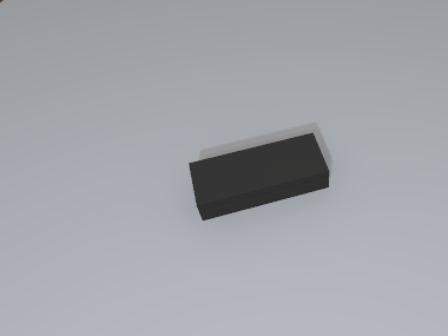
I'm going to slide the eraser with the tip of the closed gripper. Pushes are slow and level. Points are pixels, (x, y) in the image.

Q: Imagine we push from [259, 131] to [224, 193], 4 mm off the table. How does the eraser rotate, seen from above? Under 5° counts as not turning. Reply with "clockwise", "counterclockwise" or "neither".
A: counterclockwise
